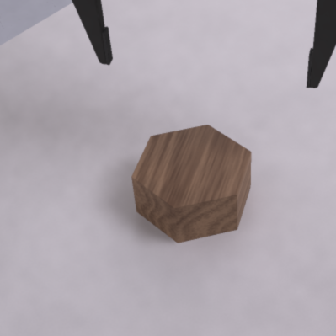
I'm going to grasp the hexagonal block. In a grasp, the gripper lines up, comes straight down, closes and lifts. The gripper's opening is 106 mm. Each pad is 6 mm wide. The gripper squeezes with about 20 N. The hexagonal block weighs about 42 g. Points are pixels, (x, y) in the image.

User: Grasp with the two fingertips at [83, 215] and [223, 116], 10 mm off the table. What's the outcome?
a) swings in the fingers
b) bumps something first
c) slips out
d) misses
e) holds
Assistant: c
